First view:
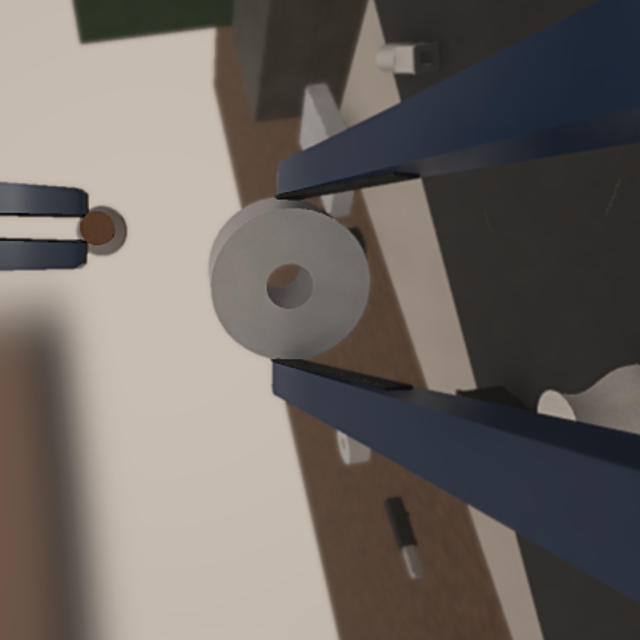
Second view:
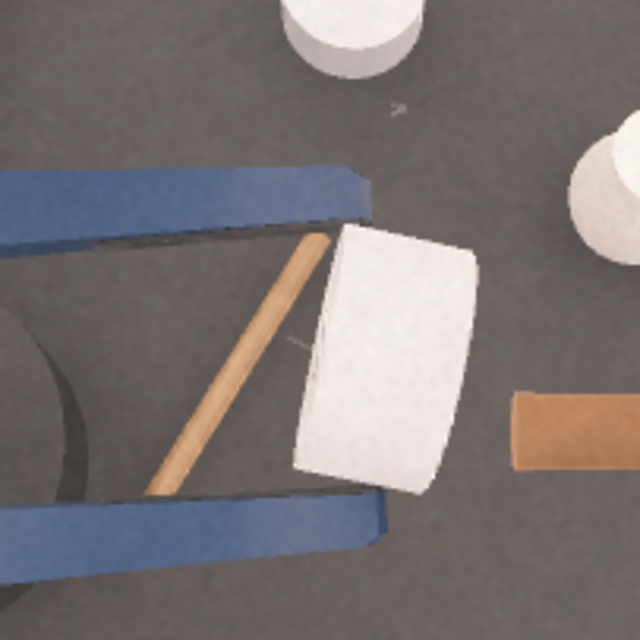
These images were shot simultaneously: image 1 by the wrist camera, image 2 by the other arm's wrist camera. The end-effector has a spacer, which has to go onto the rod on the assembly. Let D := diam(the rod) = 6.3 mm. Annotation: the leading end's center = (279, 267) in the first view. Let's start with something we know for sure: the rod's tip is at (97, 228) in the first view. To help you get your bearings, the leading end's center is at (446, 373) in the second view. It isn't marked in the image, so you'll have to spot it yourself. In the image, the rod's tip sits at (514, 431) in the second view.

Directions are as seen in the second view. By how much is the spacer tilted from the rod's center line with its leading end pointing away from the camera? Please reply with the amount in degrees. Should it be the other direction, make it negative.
5

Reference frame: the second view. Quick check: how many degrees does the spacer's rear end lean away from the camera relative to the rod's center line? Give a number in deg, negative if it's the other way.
-5

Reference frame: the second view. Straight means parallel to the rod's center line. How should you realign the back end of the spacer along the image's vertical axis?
Tilt it down

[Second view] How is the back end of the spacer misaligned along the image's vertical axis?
Tilted up

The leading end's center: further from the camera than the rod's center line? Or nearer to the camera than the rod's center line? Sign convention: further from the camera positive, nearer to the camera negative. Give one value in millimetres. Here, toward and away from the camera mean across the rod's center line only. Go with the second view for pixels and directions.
33.1

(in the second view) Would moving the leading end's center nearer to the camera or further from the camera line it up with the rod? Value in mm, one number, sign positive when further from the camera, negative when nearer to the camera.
-33.1
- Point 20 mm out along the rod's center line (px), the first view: (93, 226)
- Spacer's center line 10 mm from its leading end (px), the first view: (286, 281)
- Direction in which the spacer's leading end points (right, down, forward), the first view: [0.05, -0.26, 0.96]
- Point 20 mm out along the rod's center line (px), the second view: (267, 431)
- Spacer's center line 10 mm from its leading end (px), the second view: (351, 353)
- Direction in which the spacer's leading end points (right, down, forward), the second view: [0.97, 0.20, 0.13]
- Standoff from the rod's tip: 3.9 mm
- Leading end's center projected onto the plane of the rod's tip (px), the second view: (483, 373)
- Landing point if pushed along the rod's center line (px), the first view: (274, 266)

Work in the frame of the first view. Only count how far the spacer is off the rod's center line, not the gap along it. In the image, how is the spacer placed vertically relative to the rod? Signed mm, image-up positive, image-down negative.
-7.0 mm
